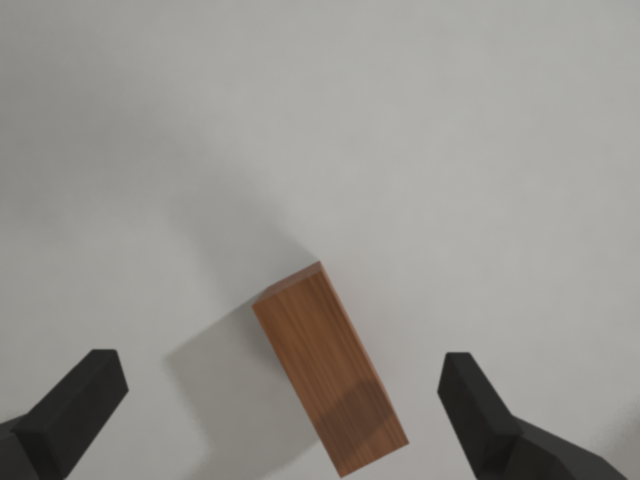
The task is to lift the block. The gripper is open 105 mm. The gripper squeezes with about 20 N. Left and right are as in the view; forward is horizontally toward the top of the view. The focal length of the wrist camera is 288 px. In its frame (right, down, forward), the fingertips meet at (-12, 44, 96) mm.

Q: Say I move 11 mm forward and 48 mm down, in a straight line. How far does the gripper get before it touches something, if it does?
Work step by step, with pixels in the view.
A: Path of the gripper's tip: (283, 371) to (294, 304)
Height above the table: 57 mm to 9 mm
Nothing is in the way.
Answer: All the way
